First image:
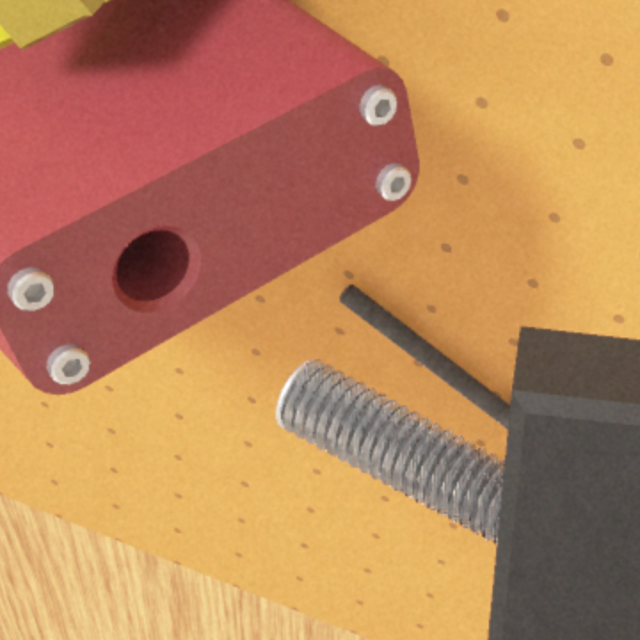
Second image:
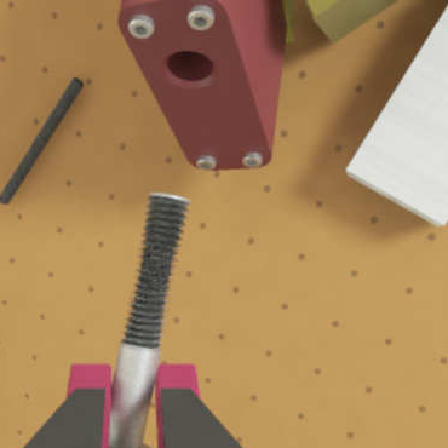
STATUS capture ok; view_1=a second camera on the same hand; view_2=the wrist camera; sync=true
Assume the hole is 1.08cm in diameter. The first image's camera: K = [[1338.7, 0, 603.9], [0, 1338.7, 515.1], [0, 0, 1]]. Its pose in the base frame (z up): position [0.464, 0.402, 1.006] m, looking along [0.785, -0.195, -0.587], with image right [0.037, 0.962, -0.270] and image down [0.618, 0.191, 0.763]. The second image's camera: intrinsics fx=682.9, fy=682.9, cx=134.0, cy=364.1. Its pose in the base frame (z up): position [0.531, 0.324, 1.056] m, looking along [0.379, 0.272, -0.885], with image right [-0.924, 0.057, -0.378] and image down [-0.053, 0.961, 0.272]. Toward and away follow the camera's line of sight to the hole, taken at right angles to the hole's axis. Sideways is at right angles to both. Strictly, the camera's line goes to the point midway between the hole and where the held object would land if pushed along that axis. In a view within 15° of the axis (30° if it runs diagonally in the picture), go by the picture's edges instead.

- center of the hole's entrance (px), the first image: (157, 270)
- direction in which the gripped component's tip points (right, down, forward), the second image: [0.19, -0.97, -0.12]
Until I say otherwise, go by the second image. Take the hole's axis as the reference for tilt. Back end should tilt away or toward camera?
toward
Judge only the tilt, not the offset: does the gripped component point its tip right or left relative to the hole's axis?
right
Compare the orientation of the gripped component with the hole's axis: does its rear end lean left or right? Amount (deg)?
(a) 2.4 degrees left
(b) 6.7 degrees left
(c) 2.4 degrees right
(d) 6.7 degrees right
a
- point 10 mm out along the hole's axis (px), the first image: (196, 306)
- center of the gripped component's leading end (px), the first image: (298, 392)
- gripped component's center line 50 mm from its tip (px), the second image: (127, 412)
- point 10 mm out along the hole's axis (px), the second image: (183, 107)
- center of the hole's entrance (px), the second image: (189, 70)
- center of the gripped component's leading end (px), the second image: (169, 196)
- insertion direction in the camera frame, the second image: [0.15, -0.96, 0.24]
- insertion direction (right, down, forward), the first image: [-0.67, -0.56, 0.48]
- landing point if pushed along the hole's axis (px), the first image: (164, 268)
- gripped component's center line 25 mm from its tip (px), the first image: (468, 484)
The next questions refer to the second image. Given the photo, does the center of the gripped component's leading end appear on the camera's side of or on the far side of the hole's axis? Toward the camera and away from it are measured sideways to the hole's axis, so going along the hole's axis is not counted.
far side
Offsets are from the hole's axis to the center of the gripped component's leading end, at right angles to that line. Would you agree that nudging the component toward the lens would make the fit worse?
No
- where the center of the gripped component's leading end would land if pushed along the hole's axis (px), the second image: (189, 73)
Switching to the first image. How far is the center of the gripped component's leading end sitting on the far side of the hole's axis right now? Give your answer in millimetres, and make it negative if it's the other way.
0.7
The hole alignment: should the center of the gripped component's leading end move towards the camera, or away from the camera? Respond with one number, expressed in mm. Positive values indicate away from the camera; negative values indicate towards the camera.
-0.7
